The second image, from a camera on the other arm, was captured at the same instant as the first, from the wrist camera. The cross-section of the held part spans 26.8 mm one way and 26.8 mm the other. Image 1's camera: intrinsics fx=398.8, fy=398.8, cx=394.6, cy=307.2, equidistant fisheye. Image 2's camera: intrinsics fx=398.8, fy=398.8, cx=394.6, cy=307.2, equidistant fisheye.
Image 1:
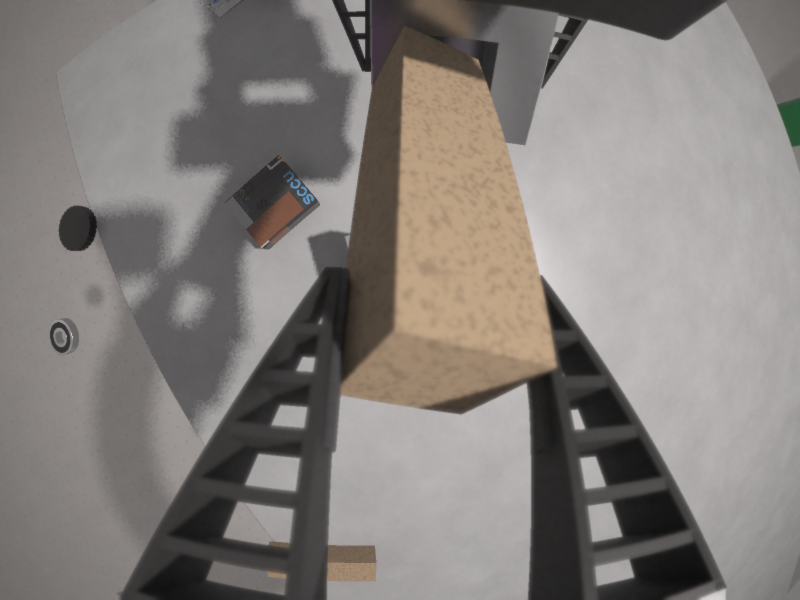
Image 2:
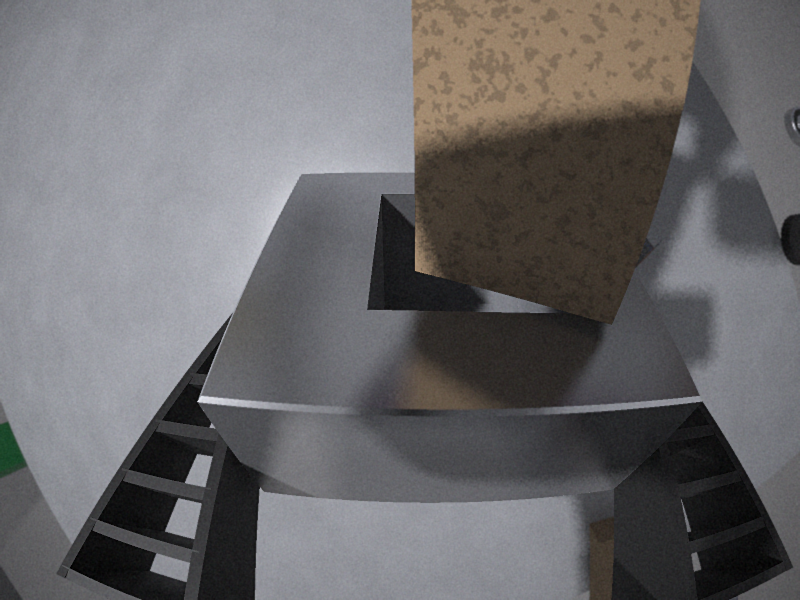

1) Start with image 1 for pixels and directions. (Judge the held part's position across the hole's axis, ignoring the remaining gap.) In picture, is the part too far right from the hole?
No
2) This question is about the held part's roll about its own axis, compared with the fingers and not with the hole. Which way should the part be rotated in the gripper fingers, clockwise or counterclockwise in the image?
Counterclockwise
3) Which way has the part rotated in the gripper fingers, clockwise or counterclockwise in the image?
Clockwise
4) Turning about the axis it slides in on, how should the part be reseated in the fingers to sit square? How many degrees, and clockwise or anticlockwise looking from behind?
24 degrees anticlockwise
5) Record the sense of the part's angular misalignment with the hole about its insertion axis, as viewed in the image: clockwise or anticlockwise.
clockwise
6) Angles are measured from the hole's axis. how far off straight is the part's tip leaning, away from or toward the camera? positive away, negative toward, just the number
-2°
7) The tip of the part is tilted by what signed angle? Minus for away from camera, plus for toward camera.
+2°
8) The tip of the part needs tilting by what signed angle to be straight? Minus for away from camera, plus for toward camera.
-2°
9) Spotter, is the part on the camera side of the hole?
Yes
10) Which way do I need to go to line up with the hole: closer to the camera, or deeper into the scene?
Deeper into the scene.
